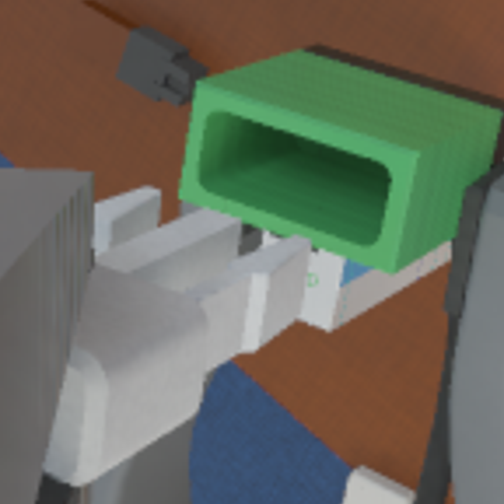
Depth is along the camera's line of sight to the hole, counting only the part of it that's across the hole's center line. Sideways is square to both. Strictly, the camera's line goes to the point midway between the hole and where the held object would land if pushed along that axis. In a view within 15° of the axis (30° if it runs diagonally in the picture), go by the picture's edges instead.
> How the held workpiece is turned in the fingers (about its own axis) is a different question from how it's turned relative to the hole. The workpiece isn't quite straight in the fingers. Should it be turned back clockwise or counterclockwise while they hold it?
It should be turned back counterclockwise, 7 degrees.

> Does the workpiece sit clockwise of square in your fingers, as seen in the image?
Yes

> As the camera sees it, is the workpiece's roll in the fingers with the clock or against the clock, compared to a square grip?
with the clock

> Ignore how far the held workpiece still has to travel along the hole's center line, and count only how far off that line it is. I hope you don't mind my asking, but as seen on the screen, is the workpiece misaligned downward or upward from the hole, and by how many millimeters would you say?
Downward, 3.4 mm

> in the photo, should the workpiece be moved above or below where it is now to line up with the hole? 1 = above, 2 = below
1

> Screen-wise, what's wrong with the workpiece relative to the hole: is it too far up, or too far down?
It's too far down on the screen.
